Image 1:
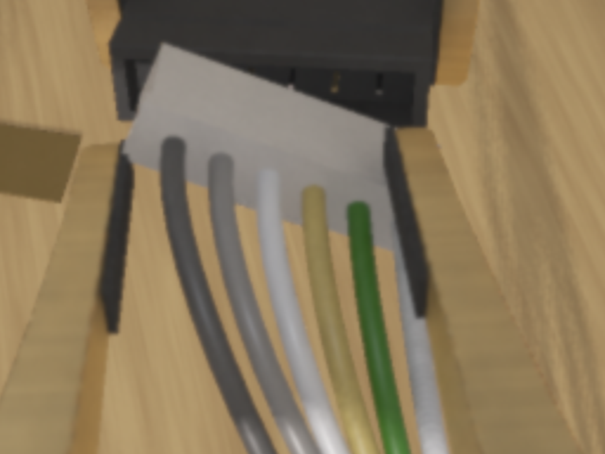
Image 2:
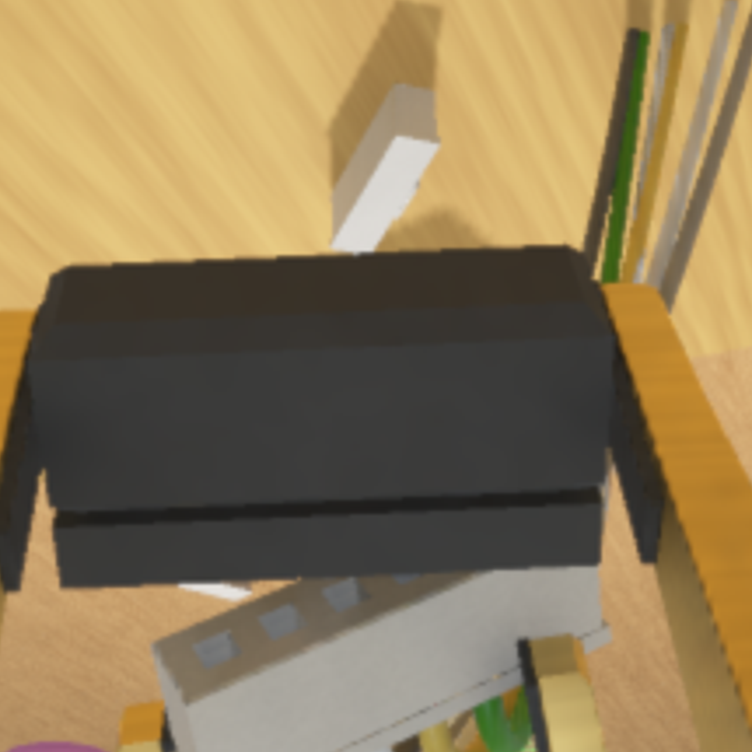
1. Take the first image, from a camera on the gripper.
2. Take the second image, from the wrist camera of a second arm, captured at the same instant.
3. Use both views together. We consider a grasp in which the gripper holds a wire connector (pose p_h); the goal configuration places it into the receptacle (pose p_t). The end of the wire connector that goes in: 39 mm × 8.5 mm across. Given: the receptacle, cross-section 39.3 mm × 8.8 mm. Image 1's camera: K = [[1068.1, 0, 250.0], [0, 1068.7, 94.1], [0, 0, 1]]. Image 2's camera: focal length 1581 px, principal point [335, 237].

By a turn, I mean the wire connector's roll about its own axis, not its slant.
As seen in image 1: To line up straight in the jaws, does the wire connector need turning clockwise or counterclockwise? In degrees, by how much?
25 degrees counterclockwise
